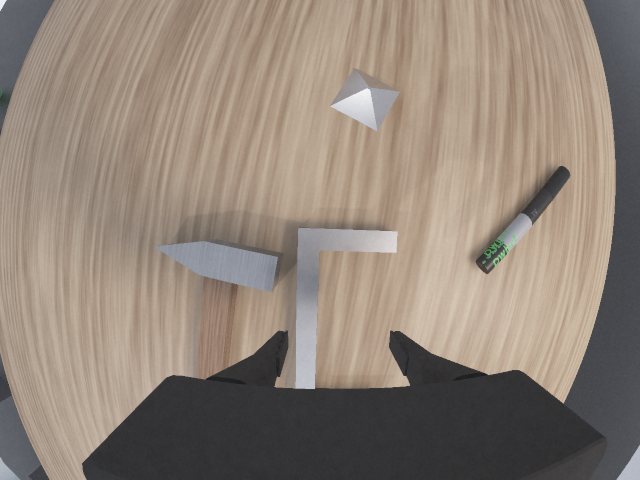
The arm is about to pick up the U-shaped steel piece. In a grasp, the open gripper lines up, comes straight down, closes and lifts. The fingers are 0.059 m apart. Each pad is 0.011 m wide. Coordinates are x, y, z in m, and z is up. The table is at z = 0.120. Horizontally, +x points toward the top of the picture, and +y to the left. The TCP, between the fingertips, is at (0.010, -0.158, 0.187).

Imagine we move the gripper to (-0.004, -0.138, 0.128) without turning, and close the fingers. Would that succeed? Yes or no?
Yes

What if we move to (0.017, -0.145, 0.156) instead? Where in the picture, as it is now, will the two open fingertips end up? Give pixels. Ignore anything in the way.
(275, 311) and (362, 313)

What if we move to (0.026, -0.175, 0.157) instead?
(318, 299) and (404, 299)

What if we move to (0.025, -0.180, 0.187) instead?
(327, 316) and (427, 314)

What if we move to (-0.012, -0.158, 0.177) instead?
(291, 364) and (383, 364)

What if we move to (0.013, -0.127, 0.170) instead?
(245, 323) and (336, 326)

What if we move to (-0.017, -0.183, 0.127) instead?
(330, 341) and (401, 339)

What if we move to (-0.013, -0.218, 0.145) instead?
(377, 343) and (449, 339)

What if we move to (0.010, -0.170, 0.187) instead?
(309, 339) and (409, 337)
